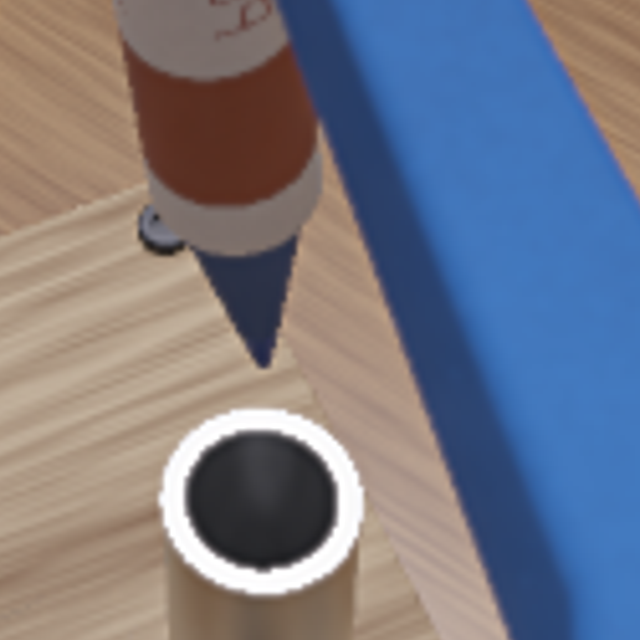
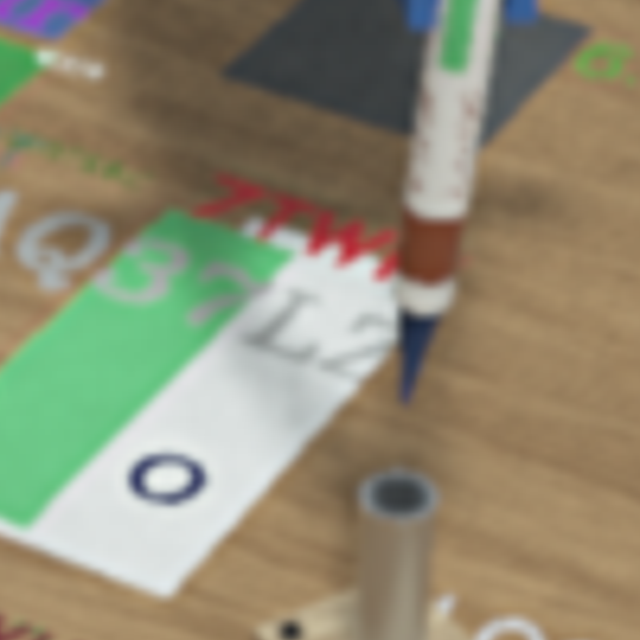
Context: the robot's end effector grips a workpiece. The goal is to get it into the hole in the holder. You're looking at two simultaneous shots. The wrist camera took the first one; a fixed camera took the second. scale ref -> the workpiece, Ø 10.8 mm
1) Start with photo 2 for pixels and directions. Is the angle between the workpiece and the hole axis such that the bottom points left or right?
left
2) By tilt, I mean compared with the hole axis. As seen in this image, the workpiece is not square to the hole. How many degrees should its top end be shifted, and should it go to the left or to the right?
4.2 degrees, to the left
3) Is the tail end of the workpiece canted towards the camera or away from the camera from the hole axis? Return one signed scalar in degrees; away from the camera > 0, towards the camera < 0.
0.9
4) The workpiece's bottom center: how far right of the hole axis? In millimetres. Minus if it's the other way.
-0.1
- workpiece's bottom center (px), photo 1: [263, 362]
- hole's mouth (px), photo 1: [261, 499]
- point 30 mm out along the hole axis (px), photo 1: [263, 296]
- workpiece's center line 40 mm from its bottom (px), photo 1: [213, 36]
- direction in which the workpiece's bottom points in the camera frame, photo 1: [0.18, 0.60, 0.78]
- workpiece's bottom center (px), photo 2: [404, 403]
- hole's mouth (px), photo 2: [399, 495]
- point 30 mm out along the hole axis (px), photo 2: [407, 365]
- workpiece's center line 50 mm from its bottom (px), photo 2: [440, 171]
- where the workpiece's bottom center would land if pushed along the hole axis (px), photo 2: [398, 495]
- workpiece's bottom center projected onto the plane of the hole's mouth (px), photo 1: [262, 501]
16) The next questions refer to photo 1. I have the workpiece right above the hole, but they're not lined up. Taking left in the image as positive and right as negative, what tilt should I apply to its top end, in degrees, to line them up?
-4.3°
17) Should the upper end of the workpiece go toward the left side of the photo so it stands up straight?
No
